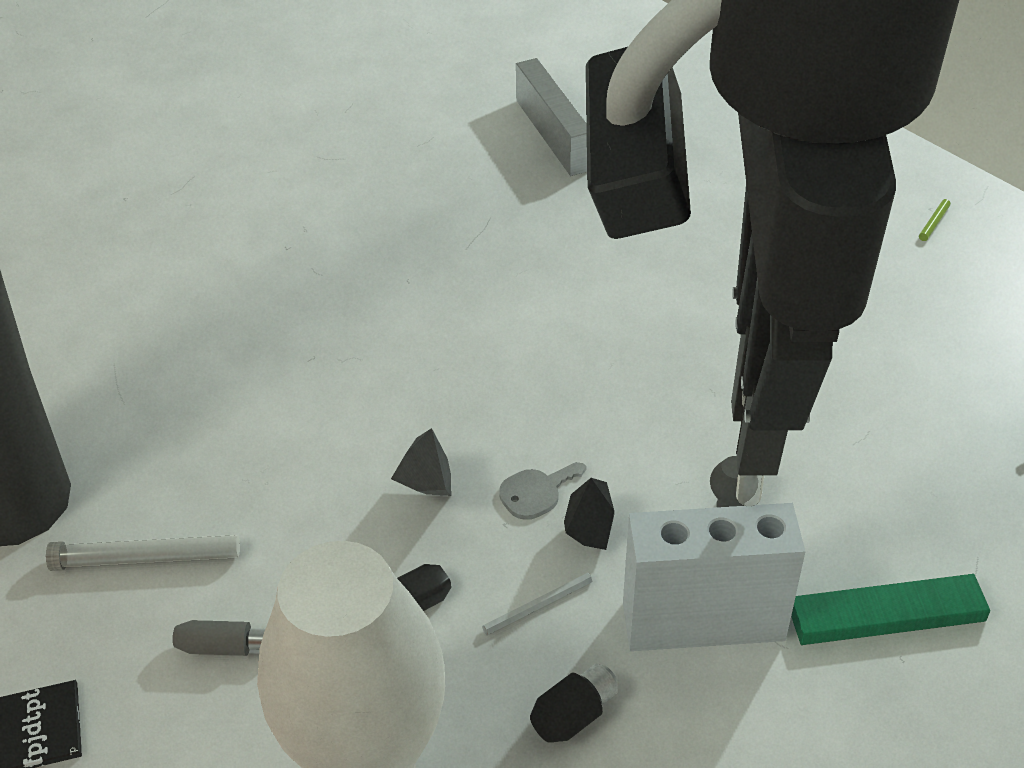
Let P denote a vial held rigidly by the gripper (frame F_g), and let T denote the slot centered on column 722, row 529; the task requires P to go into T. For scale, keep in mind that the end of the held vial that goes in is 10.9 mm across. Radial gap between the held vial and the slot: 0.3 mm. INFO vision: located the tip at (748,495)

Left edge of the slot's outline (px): (709,527)
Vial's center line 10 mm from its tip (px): (749,485)
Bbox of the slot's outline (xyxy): [709, 518, 736, 540]
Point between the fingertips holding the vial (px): (753,436)
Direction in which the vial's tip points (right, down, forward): [0.09, 0.50, 0.86]
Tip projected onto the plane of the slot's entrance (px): (746,506)
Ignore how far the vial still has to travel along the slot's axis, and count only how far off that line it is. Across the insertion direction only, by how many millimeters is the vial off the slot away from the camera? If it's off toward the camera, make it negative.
+14.7 mm
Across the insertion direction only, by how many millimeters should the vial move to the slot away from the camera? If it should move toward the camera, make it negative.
-14.7 mm
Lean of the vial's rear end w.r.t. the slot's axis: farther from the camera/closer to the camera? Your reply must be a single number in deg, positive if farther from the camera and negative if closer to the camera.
-14
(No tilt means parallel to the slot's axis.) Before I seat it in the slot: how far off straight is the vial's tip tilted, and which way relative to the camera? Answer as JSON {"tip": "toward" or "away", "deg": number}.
{"tip": "away", "deg": 14}
